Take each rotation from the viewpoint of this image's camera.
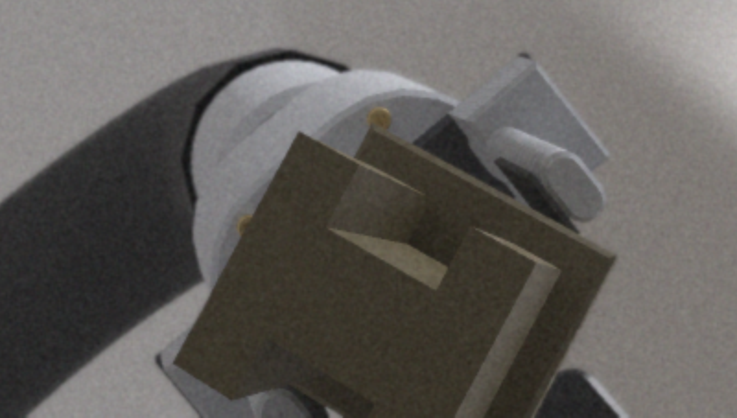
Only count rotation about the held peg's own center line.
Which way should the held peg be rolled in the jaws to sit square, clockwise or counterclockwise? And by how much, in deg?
Clockwise, 21°
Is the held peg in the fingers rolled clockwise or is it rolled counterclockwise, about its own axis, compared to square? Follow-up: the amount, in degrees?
Counterclockwise, 21°
